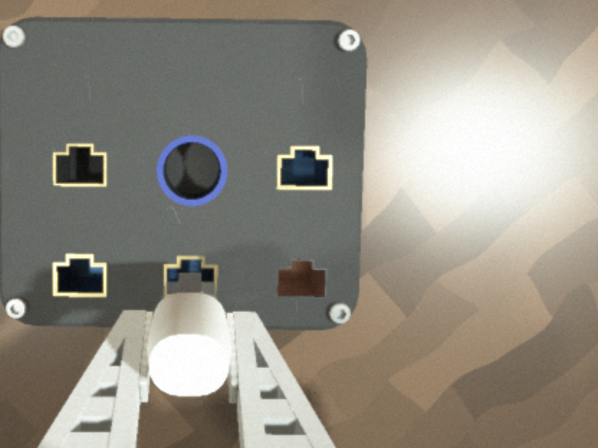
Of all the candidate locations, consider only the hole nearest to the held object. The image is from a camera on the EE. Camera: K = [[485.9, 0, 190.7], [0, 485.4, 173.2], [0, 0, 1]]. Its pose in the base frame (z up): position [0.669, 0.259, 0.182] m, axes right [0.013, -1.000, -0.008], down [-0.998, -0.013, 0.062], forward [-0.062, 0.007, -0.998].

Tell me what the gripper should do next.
It's lined up and straight, so guide it straight in.
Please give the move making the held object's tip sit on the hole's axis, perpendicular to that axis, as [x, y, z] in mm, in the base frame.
[0.2, -0.1, 0.0]
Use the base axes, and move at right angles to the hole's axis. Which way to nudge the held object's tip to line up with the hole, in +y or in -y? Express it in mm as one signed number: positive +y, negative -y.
-0.1
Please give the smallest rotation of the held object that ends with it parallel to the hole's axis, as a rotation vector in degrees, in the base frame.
[0, 0, 0]
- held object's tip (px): (189, 295)
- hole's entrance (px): (190, 281)
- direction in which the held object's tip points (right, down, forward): [0.00, -0.07, 1.00]
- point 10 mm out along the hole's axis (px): (190, 293)
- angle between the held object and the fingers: 29 degrees
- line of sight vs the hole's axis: 16 degrees
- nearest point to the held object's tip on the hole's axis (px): (190, 295)
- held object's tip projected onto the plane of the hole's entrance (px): (190, 282)
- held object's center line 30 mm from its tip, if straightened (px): (188, 351)
